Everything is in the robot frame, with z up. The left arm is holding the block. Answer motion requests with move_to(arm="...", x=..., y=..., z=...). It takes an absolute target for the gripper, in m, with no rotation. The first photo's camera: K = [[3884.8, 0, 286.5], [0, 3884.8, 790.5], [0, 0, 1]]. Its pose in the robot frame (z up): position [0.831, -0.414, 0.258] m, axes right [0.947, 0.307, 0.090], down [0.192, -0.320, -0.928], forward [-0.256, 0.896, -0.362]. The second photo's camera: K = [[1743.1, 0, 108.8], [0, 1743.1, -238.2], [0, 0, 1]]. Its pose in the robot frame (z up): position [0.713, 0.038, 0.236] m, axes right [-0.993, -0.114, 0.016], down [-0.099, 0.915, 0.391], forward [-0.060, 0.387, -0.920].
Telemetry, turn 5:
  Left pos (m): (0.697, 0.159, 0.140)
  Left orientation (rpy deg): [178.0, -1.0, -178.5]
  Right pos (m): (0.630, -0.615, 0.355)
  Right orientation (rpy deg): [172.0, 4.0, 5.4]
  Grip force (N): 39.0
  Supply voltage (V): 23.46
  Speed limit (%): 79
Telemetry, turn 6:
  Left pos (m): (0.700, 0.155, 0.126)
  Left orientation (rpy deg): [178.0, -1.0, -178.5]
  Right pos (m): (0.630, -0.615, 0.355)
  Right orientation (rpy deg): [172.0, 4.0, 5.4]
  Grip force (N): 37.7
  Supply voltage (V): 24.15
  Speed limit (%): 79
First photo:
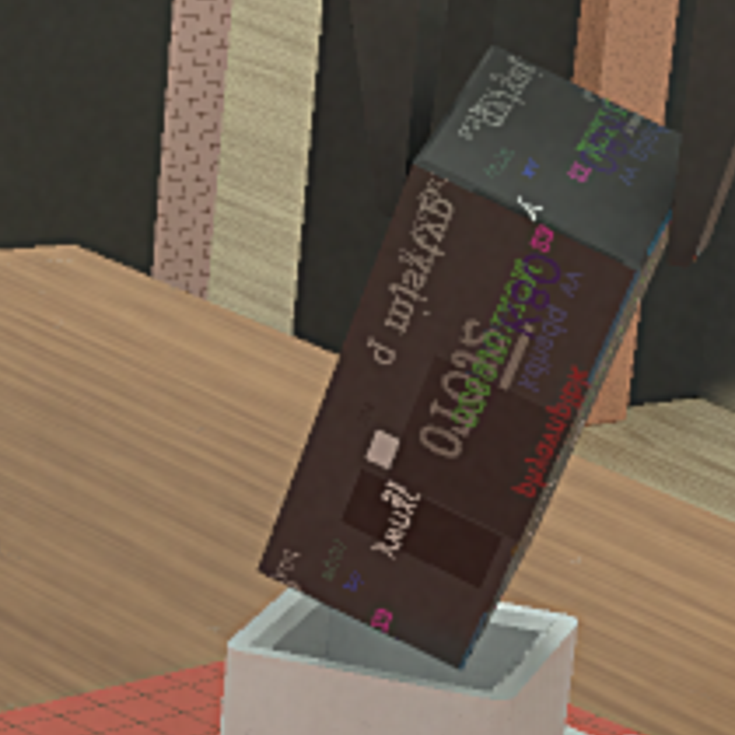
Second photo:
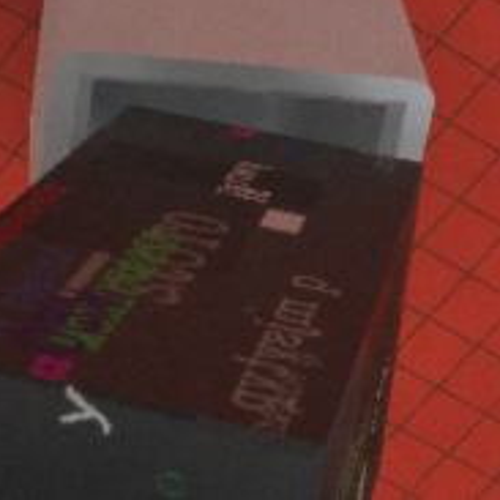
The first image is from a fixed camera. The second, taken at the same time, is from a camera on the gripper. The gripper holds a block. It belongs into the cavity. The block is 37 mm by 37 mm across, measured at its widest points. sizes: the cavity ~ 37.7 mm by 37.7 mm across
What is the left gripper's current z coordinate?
0.126 m

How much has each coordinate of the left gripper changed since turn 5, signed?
(0.003, -0.004, -0.014)

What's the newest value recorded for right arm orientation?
[172.0, 4.0, 5.4]
